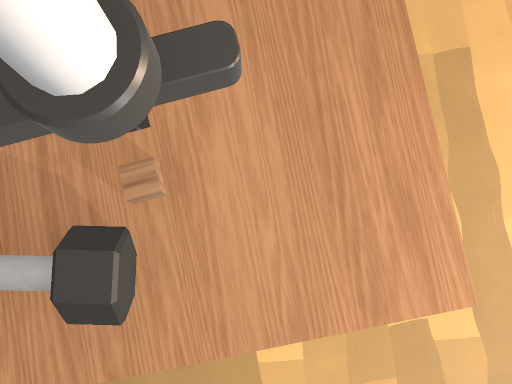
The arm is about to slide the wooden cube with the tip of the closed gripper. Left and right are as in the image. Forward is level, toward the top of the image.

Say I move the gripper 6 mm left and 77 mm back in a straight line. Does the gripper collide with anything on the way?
Yes.
